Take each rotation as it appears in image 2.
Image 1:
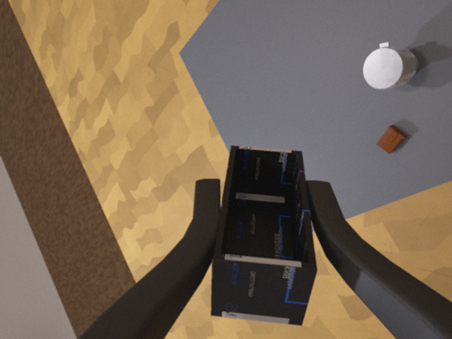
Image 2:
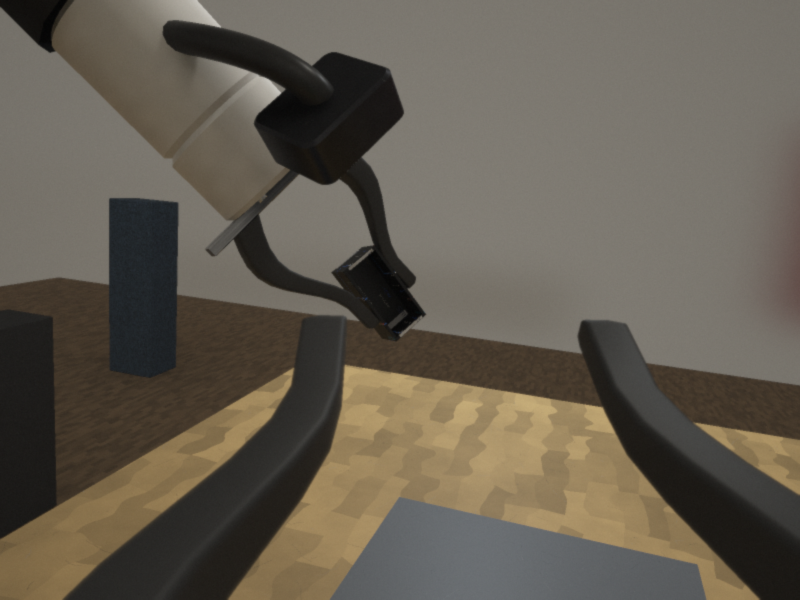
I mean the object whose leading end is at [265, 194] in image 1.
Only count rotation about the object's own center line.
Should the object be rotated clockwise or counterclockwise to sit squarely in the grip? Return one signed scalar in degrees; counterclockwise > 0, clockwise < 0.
7
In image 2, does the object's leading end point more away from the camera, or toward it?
toward
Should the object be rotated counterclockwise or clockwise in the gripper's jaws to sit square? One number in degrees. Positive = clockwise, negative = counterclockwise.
-7
